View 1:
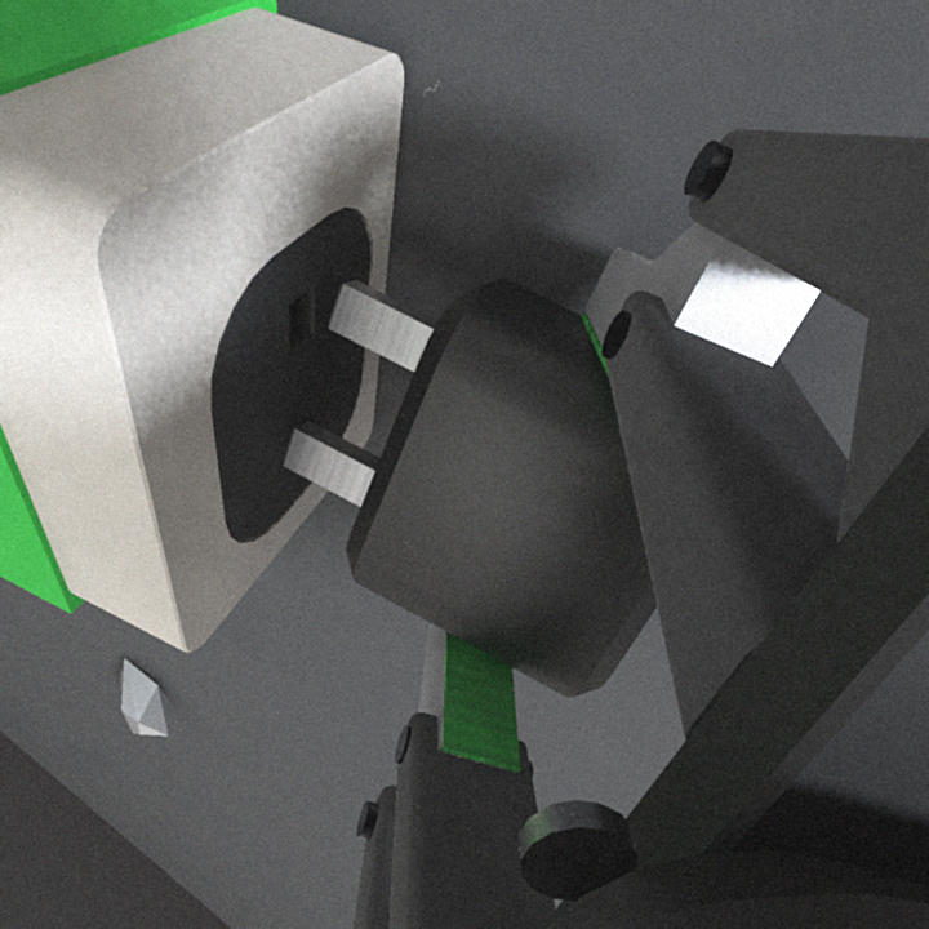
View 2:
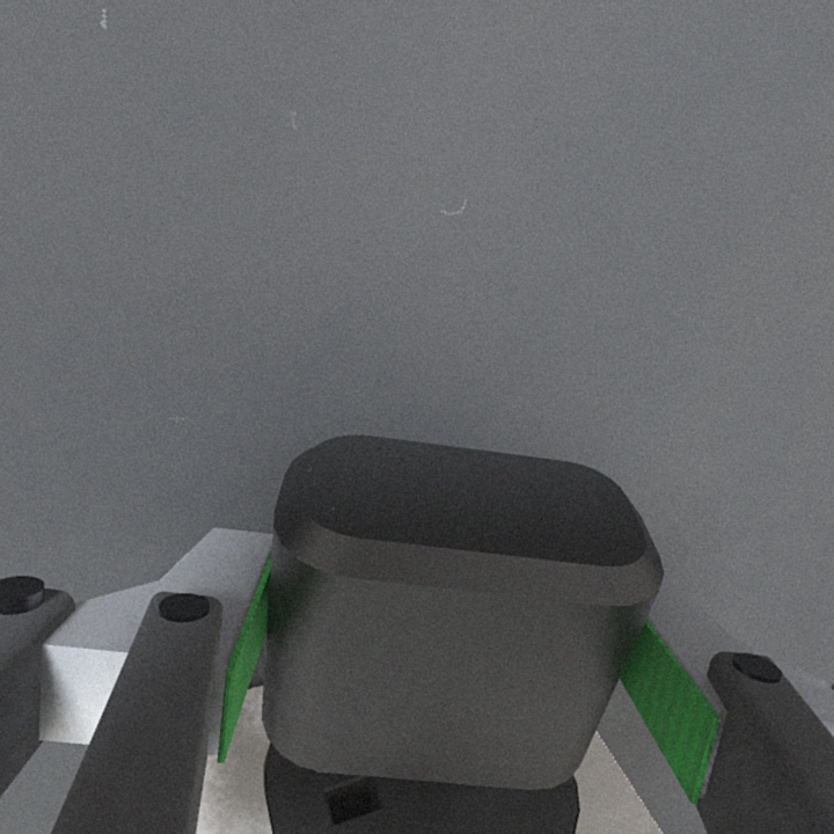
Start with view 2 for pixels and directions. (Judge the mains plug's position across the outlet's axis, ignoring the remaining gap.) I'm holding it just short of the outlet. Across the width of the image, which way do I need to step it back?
To the right.
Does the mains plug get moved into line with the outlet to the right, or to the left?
right
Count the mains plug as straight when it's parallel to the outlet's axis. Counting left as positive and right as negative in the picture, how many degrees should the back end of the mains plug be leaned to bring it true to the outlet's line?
5°
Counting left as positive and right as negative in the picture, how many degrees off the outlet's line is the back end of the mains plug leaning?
-5°
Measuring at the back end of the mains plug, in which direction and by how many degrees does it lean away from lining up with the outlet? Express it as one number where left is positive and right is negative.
-5°
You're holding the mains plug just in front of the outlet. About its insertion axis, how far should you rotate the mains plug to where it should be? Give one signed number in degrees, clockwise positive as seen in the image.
-21°
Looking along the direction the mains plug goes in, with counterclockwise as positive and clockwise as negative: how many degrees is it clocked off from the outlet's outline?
-21°
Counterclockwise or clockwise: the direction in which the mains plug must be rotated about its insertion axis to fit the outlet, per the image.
counterclockwise
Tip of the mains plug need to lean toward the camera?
No
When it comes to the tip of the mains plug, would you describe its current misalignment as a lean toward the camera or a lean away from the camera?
Toward
